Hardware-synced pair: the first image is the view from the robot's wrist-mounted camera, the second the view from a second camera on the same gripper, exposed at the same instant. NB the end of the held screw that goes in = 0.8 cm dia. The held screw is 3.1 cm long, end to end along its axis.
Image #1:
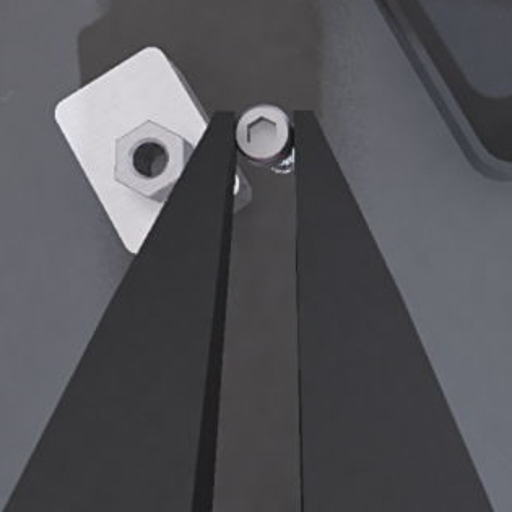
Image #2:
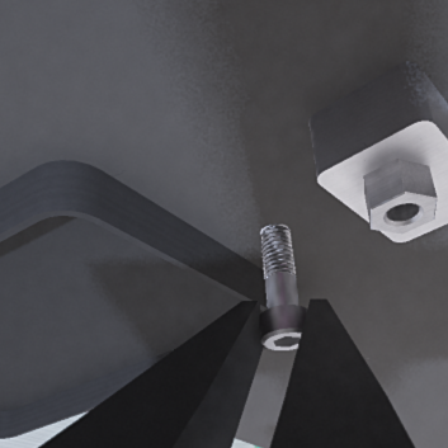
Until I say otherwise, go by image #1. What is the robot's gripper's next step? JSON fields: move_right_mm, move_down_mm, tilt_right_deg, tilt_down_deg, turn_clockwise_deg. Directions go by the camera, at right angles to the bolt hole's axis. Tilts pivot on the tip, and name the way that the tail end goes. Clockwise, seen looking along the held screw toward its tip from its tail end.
{"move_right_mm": -34.0, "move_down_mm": -0.8, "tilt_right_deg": 0, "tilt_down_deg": 0, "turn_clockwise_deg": 0}
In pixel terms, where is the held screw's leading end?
(282, 158)
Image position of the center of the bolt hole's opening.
(148, 158)
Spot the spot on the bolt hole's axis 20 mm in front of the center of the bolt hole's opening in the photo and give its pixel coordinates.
(121, 143)
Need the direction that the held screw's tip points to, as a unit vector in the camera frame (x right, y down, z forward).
[0.12, 0.22, 0.97]
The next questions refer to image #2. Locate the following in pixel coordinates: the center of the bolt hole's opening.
(403, 215)
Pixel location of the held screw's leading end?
(275, 231)
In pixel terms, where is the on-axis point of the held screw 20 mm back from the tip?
(282, 299)
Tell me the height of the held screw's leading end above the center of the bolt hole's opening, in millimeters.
0
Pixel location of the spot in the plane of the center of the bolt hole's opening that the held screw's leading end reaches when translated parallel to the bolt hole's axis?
(275, 230)
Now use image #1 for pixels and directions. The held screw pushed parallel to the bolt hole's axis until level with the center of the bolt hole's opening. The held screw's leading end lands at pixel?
(282, 158)
